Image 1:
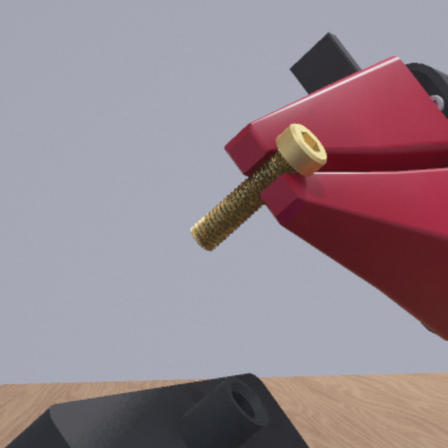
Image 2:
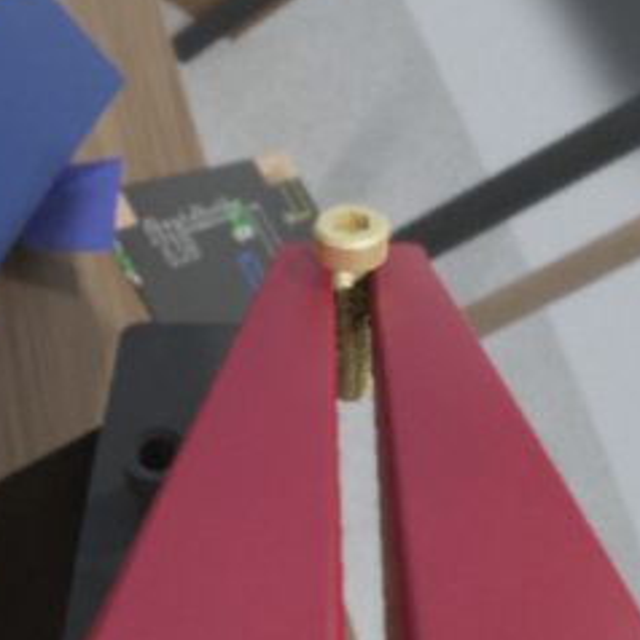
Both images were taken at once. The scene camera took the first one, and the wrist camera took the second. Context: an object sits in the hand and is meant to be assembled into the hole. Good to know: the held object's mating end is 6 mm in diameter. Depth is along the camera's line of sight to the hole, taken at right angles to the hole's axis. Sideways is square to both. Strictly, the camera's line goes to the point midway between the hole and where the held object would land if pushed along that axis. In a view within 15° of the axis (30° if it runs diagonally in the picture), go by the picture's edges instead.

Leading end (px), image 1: [201, 239]
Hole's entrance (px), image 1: [247, 401]
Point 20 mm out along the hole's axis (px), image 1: [323, 337]
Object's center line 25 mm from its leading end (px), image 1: [295, 155]
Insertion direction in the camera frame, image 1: [-0.72, 0.59, 0.35]
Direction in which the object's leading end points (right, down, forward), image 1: [-0.71, 0.56, 0.41]
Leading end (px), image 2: [350, 388]
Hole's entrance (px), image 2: [156, 449]
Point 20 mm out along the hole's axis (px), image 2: [139, 361]
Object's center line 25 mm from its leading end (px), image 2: [350, 248]
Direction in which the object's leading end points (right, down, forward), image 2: [0.03, 0.78, 0.63]
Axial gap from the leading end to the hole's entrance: 12.5 mm
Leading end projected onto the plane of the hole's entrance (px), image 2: [347, 441]
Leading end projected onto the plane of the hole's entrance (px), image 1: [156, 280]

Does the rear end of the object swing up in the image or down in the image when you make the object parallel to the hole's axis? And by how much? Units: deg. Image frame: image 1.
Up, 1°

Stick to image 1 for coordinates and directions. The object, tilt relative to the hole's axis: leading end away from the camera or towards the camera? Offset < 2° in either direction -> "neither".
Away

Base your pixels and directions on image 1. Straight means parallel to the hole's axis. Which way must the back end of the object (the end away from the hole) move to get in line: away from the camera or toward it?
Away from the camera

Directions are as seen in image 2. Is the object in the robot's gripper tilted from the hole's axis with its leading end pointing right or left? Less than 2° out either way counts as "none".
none
